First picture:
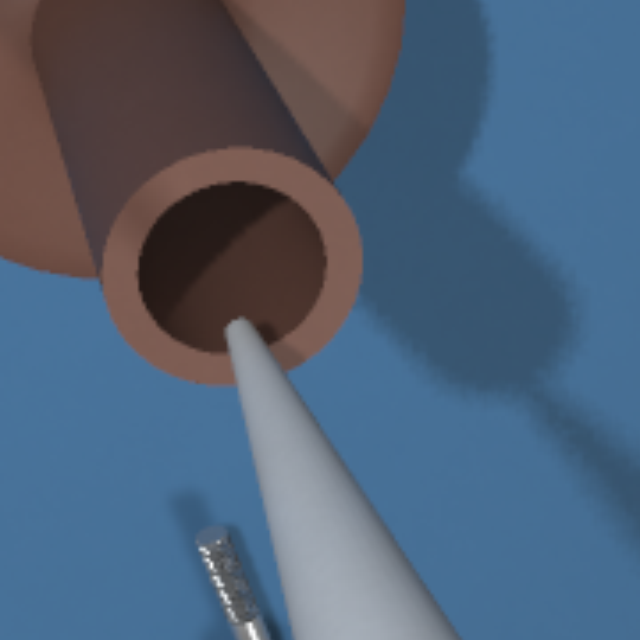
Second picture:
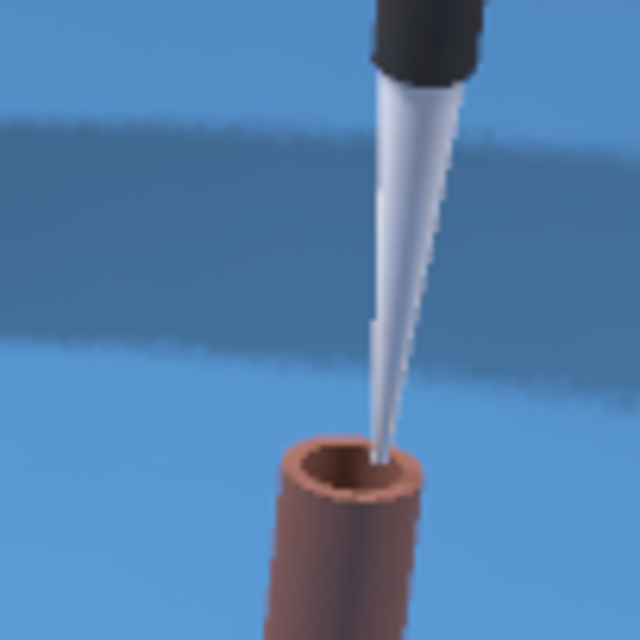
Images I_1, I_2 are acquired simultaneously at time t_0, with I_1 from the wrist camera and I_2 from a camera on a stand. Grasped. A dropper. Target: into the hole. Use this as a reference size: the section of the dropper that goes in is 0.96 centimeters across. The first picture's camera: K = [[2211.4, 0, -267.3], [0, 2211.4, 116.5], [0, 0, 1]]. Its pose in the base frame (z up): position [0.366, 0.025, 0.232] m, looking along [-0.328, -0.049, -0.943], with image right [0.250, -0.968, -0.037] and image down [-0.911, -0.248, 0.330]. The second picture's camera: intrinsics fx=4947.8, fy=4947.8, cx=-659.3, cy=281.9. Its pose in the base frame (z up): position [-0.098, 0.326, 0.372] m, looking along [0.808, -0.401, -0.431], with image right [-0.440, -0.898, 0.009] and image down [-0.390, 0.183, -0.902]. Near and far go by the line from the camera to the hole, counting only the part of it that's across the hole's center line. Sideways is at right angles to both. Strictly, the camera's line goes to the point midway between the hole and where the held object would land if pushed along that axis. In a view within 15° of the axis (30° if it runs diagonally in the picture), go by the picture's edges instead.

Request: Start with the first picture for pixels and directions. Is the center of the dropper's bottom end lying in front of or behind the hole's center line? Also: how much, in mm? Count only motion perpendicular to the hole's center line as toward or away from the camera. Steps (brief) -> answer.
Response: The first picture: tip at (240, 332), hole at (231, 269)
The second picture: tip at (379, 461), hole at (352, 467)
Let g be the gap along the axis, d the offset away from the first picture's camera, and s the offset to the right in the first picture
s ≈ -1.1 mm
In the first picture it looks 3.9 mm out along the axis: 0.43 g + 0.9 d + 0.01 s = 3.9
In the second picture it looks 1.1 mm out along the axis: 0.89 g - 0.08 d + 0.45 s = 1.1
Solving: g = 2.1 mm, d = 3.3 mm
Answer: 3.3 mm behind
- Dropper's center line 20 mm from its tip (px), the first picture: (304, 482)
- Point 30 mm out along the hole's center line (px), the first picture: (332, 496)
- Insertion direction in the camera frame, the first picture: [0.04, -0.33, 0.94]
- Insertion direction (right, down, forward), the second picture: [-0.01, 0.90, 0.43]
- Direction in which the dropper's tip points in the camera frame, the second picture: [-0.01, 0.90, 0.43]
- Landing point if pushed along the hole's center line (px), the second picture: (377, 477)
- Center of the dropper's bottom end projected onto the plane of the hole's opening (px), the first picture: (234, 318)
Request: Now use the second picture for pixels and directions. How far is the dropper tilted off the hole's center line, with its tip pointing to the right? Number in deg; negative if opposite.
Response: 0
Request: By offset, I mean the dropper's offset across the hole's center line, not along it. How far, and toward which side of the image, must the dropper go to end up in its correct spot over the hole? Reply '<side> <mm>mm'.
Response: left 3.1mm
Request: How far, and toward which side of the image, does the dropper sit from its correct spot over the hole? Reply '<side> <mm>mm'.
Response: right 3.1mm
